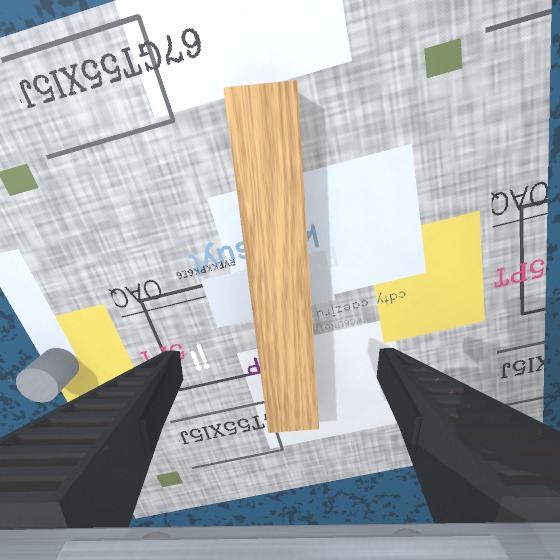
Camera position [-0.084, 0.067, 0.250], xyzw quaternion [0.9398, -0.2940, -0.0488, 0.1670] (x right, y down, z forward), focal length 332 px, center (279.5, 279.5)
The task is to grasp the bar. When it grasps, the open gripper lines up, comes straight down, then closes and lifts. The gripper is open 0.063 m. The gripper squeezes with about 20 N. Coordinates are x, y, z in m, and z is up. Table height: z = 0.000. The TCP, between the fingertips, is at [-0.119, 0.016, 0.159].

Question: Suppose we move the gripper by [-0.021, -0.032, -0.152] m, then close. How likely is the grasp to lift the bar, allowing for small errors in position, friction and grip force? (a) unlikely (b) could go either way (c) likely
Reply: c
